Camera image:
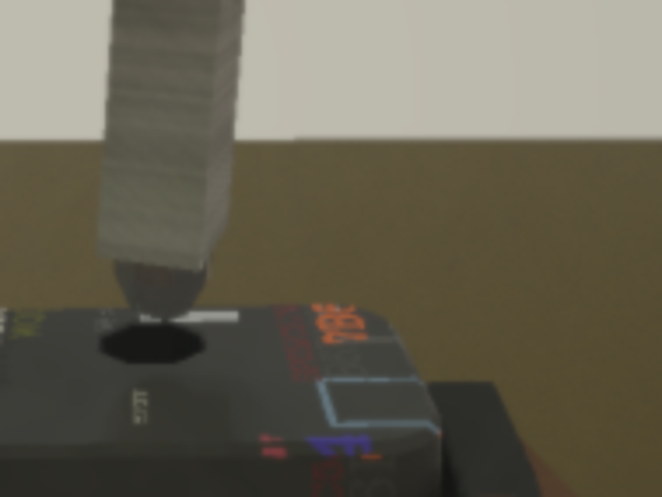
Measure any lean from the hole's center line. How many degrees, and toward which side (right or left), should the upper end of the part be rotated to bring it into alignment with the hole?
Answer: 6° to the left
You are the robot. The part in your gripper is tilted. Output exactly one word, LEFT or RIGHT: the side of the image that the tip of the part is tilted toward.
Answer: LEFT
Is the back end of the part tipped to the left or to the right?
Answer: right
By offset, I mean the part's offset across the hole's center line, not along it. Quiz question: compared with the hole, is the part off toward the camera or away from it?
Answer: Toward it
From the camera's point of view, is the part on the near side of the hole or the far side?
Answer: The near side.
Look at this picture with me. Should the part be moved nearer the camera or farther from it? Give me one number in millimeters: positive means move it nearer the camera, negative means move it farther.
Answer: -4.9 mm
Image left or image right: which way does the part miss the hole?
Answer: Image right
